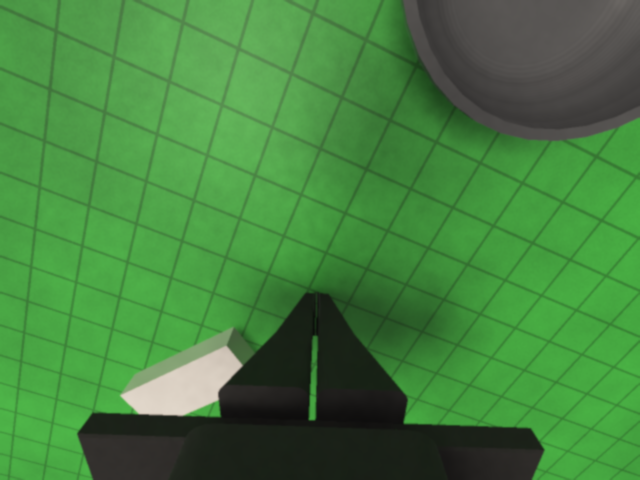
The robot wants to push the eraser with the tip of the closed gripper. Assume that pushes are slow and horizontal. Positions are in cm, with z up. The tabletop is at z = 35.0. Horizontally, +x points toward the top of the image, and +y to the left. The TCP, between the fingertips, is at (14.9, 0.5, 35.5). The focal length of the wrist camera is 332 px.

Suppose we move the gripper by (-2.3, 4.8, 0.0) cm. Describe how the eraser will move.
It slides, and turns counterclockwise by about 15° (seen from above).
